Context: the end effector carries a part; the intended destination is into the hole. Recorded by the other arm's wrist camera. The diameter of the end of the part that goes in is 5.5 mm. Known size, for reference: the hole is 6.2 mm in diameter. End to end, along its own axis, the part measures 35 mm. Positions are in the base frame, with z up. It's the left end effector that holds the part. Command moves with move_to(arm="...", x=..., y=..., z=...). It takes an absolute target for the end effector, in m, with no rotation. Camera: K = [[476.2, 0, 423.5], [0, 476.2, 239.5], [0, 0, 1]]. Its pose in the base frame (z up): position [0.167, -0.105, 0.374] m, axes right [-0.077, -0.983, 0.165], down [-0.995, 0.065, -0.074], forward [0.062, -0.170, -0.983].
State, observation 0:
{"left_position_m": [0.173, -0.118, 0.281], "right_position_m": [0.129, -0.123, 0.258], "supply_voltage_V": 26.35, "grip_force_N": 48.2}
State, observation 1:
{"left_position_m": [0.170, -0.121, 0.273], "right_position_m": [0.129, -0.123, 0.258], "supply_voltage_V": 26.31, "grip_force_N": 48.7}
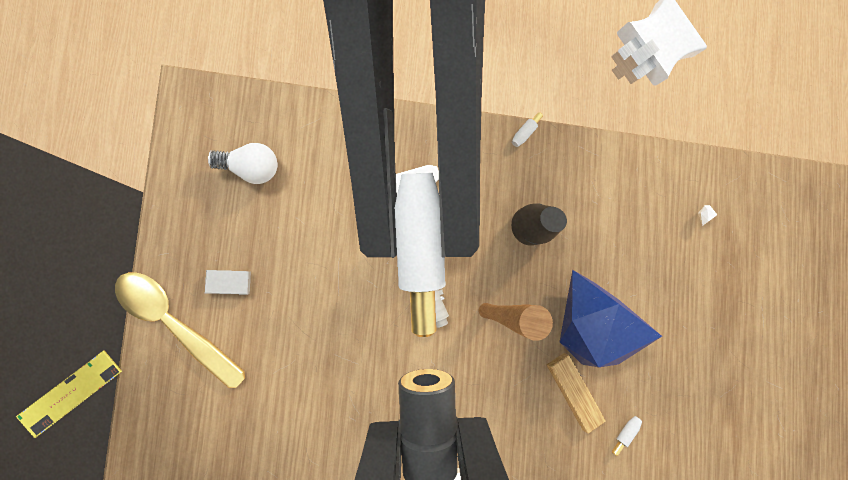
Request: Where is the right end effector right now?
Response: [0.129, -0.123, 0.258]

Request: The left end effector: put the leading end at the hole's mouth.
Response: move_to(arm="left", x=0.159, y=-0.121, z=0.270)
